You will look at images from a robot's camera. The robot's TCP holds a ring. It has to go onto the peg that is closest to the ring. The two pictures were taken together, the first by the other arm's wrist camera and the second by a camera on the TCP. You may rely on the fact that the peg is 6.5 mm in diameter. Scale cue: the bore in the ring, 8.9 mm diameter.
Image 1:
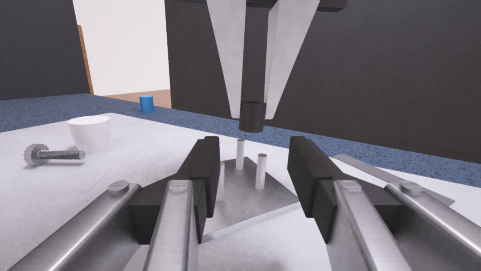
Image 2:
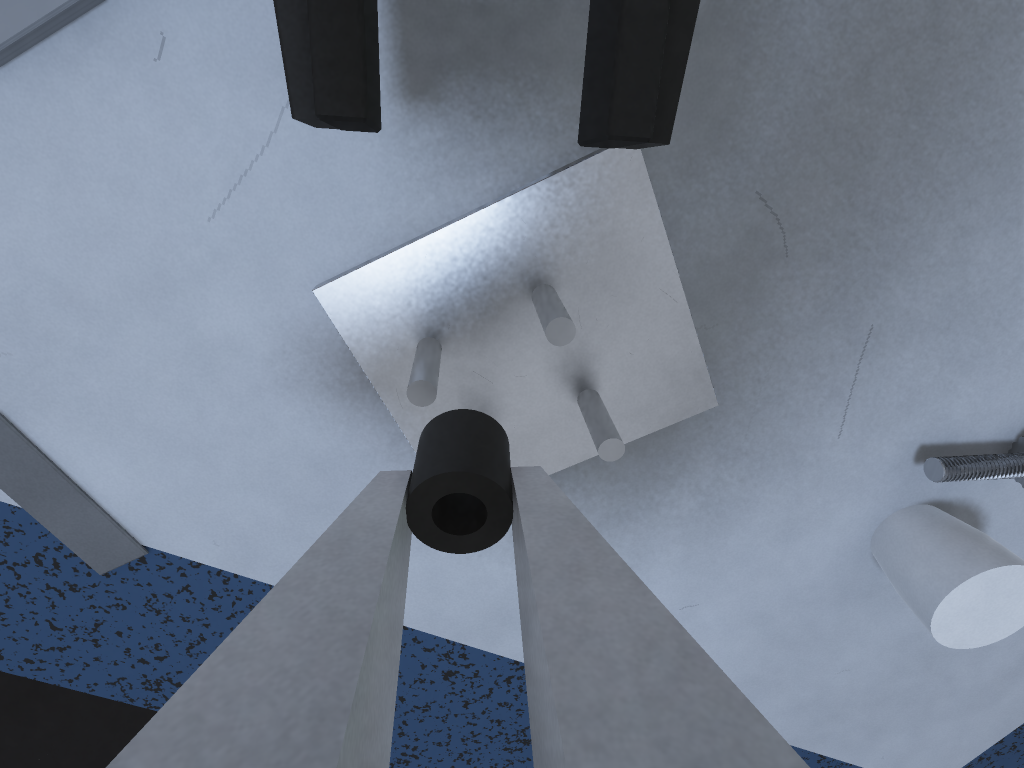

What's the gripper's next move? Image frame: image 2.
Tilt the ring's rear end 3° toward the viewer, pivoting on its leading end. Move the ring 9 mm to the left and 1 mm toward the viewer. Then slide it straight on.

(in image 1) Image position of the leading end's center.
(250, 129)

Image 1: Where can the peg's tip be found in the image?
(262, 155)

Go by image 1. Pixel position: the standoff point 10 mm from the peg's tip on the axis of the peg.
(263, 142)

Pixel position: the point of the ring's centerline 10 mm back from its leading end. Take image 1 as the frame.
(252, 115)

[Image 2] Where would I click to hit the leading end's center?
(464, 446)

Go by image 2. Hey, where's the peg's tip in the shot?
(421, 393)

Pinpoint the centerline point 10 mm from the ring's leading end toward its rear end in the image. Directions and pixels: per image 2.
(461, 480)

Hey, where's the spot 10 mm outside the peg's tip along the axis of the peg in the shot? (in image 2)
(417, 415)

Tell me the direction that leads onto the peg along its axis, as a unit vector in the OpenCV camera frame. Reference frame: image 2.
[-0.08, -0.43, 0.90]

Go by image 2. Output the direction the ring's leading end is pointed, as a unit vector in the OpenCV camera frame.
[-0.04, -0.47, 0.88]

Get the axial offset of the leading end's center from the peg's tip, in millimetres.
18 mm

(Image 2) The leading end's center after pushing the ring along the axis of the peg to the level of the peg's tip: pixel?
(464, 402)

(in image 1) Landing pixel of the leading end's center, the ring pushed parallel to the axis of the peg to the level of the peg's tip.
(249, 153)
